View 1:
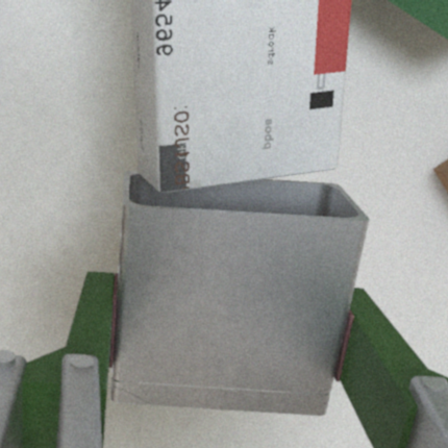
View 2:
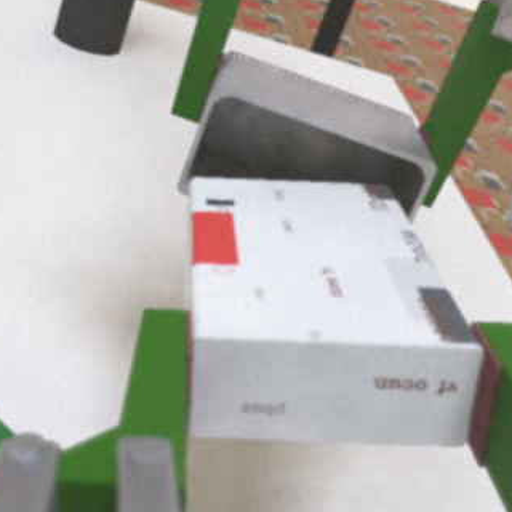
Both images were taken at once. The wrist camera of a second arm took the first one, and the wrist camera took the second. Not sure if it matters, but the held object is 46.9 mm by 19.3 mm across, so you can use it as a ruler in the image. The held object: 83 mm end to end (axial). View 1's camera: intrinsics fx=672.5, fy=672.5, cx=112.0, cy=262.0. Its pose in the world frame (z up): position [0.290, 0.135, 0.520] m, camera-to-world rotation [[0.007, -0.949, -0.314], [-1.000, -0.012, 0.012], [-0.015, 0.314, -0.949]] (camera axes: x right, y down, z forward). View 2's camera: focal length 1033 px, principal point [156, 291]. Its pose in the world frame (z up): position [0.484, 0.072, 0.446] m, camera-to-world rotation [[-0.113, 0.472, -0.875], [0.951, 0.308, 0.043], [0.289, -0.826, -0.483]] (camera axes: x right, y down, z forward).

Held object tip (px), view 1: [236, 170]
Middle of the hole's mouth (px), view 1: [238, 194]
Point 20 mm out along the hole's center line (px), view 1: [249, 110]
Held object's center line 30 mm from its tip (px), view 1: [238, 46]
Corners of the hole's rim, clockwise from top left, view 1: [129, 172], [334, 184], [363, 218], [128, 204]
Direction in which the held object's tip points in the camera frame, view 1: [0.06, 0.91, 0.41]
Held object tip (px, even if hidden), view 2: [286, 219]
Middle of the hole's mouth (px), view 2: [304, 178]
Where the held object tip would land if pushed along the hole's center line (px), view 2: [286, 216]
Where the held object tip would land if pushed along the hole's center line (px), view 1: [234, 181]
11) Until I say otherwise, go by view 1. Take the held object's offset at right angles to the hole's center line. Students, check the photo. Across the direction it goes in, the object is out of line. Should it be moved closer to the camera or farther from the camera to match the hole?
Closer
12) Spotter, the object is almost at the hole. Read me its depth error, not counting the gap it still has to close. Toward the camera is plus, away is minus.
-10.0 mm
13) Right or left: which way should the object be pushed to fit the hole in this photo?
It should be pushed to the right.
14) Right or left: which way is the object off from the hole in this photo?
It's off to the left.
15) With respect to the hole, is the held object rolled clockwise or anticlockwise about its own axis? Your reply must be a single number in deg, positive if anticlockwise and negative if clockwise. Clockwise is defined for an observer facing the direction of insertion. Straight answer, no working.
17
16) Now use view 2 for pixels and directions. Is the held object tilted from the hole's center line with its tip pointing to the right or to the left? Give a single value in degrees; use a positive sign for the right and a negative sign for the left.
-6
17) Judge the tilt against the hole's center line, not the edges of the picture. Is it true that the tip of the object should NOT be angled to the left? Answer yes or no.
yes
